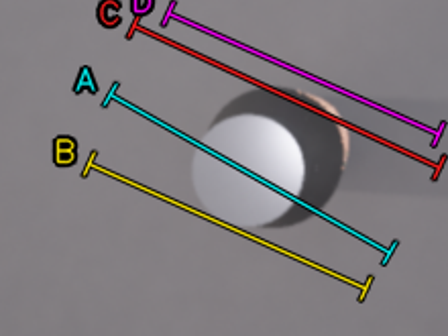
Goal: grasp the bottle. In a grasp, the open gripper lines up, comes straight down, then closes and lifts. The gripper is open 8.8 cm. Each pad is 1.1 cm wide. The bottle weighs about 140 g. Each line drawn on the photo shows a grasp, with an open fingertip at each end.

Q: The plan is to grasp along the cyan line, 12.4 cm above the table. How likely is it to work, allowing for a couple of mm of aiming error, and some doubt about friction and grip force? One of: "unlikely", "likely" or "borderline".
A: likely
